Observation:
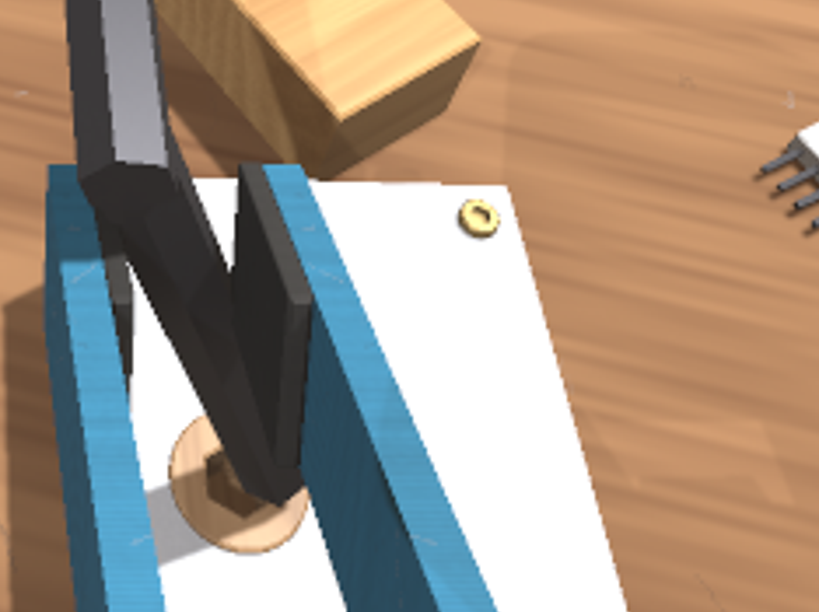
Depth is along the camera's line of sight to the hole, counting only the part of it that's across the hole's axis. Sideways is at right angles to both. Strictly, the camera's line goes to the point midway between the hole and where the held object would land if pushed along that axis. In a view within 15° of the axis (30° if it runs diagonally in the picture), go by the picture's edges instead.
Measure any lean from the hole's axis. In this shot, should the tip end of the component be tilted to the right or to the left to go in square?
It should be tilted to the left.
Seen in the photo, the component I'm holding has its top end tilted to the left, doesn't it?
Yes
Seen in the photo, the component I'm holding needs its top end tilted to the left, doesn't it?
No
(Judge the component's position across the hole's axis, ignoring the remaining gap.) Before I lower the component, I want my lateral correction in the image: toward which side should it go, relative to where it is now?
The left.
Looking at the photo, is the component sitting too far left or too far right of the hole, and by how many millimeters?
Too far right, 3.1 mm
